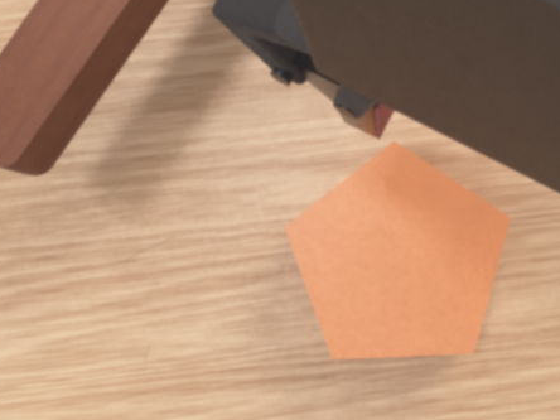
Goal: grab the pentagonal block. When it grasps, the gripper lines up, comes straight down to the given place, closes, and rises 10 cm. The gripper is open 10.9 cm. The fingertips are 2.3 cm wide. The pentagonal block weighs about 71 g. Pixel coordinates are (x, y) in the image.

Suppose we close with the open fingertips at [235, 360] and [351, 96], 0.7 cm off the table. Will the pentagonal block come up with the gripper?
No
